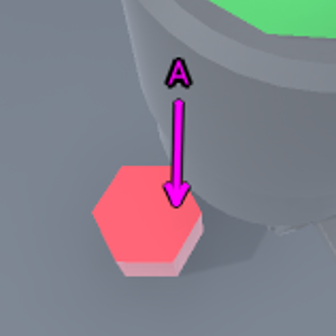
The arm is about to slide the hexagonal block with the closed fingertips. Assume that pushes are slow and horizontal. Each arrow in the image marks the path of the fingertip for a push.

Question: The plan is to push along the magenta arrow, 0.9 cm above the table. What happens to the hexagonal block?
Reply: It slides, and turns clockwise by about 35° (seen from above).
